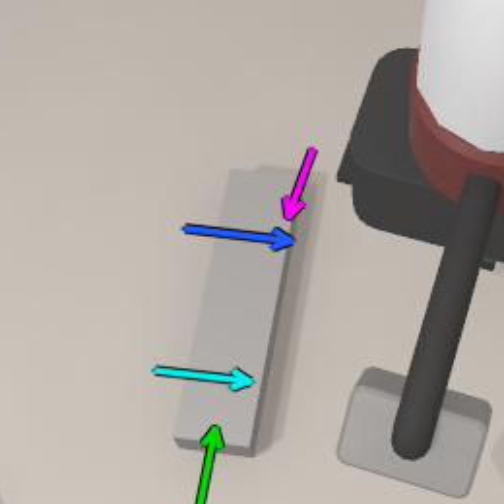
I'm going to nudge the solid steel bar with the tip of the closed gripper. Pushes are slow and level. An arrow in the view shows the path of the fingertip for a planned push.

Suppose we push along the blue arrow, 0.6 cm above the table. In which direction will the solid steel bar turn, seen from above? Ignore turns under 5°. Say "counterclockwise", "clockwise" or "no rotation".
clockwise
